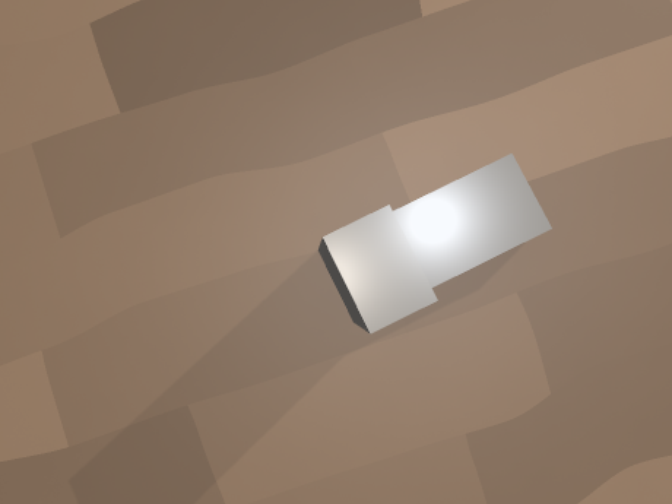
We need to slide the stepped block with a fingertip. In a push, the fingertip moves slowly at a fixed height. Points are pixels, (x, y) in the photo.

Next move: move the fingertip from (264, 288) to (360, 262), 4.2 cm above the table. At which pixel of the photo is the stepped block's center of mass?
(407, 251)

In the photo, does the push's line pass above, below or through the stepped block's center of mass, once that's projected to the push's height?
Through it

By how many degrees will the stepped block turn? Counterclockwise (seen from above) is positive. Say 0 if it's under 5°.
0
